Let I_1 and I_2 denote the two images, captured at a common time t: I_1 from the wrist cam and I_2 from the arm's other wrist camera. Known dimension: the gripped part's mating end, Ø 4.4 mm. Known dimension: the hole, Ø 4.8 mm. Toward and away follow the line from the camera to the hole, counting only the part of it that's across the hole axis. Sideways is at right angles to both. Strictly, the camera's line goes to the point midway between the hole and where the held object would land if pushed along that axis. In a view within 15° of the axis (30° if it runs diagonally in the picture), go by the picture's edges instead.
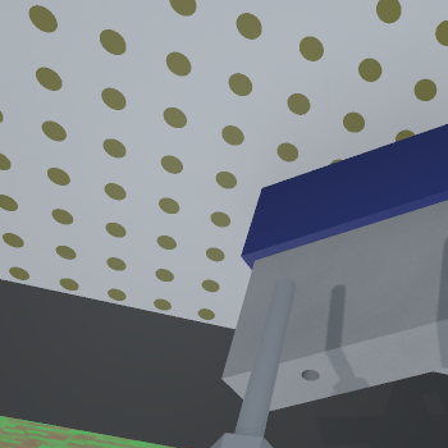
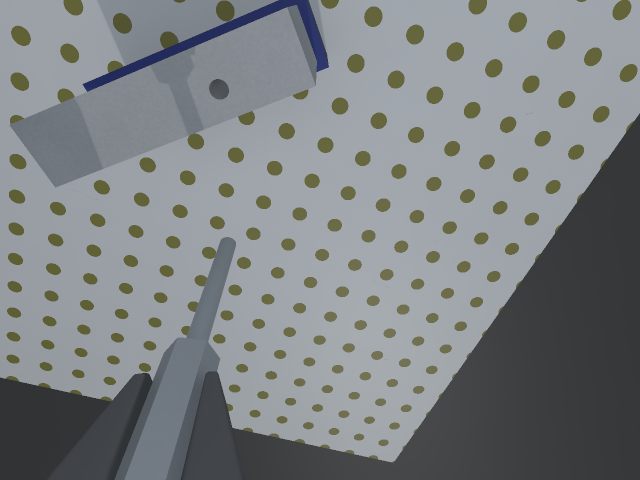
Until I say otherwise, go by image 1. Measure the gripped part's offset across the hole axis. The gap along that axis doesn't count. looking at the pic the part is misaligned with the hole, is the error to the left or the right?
to the left
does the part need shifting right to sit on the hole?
yes
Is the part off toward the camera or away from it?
toward
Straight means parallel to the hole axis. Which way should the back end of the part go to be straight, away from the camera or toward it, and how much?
Away from the camera, 4 degrees.
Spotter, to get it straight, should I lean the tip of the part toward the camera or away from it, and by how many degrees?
Toward the camera, 4°
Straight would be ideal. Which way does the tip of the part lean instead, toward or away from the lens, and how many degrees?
Away from the lens, 4°
